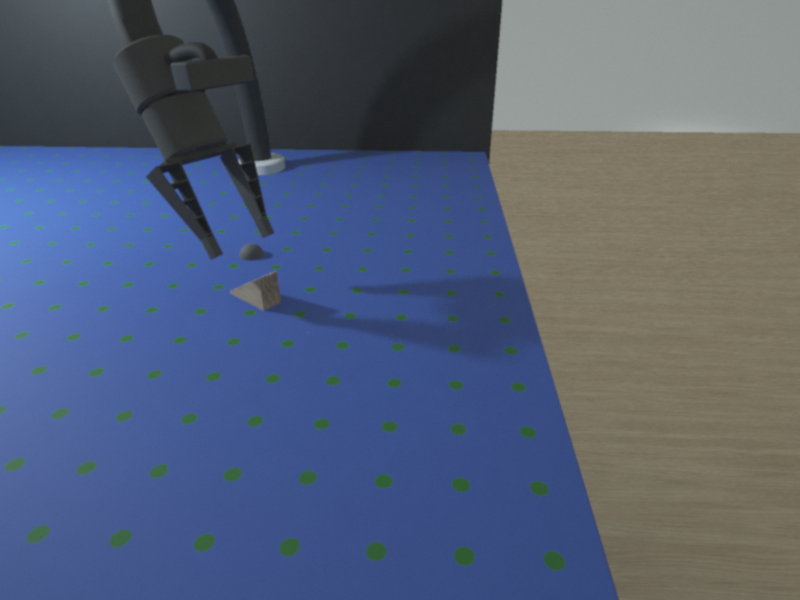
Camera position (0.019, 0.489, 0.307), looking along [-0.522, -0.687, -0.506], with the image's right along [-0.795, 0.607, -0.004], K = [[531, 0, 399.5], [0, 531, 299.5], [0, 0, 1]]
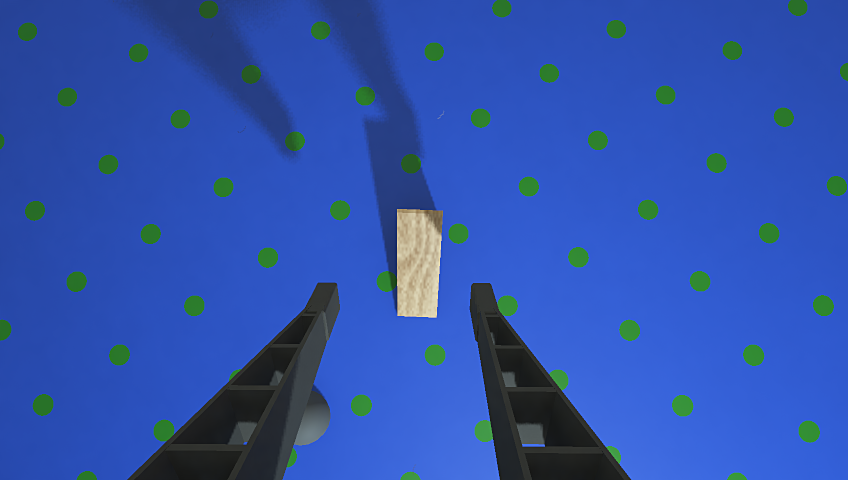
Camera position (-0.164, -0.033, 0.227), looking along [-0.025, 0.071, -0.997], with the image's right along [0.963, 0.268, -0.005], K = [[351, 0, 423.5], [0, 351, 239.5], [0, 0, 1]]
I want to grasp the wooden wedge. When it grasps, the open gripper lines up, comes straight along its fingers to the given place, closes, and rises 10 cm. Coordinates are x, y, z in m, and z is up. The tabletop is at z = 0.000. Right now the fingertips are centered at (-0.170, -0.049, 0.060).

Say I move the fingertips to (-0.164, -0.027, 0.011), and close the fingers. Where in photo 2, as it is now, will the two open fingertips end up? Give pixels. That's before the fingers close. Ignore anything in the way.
(378, 256) and (479, 257)

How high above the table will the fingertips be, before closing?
0.011 m

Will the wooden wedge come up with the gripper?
Yes.

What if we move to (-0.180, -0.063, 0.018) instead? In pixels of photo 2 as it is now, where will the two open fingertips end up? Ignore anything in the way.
(334, 308) and (440, 308)

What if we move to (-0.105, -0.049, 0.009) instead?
(462, 318) and (564, 318)

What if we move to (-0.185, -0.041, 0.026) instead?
(333, 270) and (442, 270)
